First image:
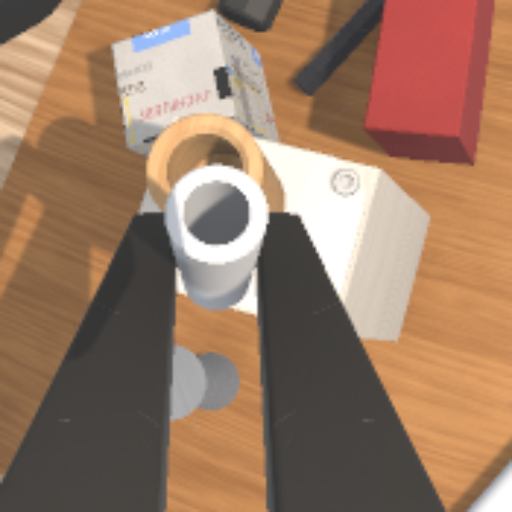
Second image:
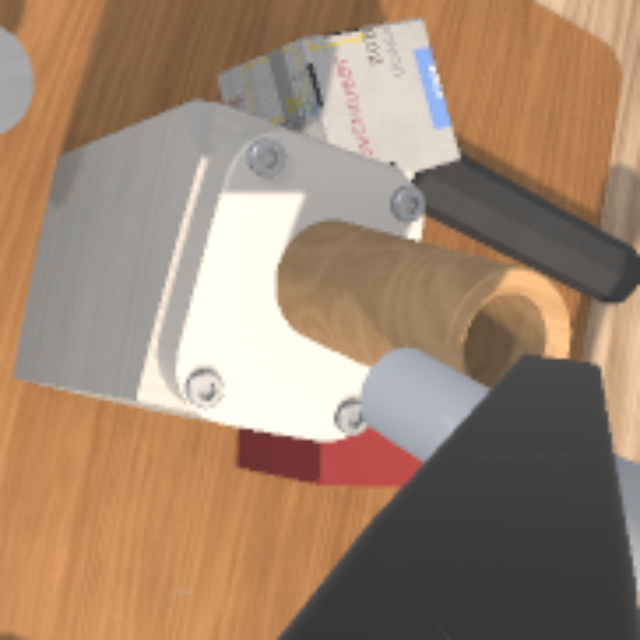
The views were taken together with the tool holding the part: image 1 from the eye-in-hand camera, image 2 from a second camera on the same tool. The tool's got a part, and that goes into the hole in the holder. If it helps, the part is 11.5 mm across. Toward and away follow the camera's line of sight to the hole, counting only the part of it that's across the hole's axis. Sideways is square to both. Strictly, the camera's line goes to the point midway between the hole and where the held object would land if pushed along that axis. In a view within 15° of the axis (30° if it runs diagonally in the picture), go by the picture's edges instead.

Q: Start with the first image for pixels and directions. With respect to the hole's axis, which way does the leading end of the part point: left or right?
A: left
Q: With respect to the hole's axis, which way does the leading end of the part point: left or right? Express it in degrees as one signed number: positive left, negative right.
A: 8.6
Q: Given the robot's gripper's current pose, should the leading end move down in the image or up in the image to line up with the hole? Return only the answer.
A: up
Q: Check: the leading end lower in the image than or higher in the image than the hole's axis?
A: lower
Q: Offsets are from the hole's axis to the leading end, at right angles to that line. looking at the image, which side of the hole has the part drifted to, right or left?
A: right
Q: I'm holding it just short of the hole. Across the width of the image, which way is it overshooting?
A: To the right.
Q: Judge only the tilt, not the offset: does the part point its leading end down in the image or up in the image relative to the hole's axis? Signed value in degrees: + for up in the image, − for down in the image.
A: -5.4
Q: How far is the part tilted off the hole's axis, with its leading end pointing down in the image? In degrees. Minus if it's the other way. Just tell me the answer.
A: 5.4
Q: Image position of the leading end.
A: (216, 278)
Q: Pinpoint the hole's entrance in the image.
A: (203, 169)
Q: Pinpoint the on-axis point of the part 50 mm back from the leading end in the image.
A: (216, 225)
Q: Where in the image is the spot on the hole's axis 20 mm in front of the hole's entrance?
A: (182, 150)
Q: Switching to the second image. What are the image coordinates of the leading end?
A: (398, 390)
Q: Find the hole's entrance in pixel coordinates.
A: (512, 345)
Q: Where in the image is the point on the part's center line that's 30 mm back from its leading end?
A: (574, 493)
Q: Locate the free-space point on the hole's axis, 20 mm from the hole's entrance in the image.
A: (614, 377)
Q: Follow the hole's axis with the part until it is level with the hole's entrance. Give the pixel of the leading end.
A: (385, 384)
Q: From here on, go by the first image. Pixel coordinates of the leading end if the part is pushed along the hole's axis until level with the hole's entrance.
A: (219, 278)
